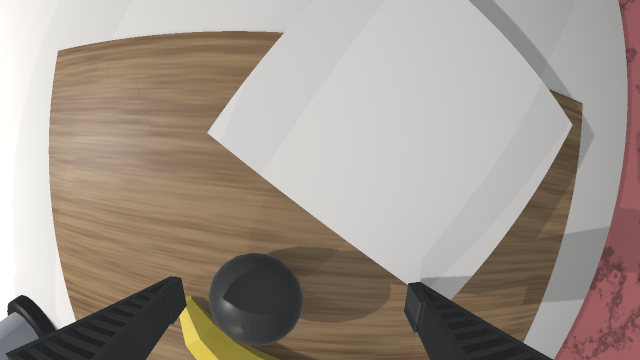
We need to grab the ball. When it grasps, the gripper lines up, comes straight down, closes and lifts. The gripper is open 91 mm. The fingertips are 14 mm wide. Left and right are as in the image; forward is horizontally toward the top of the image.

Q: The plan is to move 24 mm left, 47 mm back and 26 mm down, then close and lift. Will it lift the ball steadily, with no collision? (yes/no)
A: no

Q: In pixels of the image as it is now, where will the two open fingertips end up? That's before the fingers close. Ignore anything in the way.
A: (181, 333) and (338, 345)
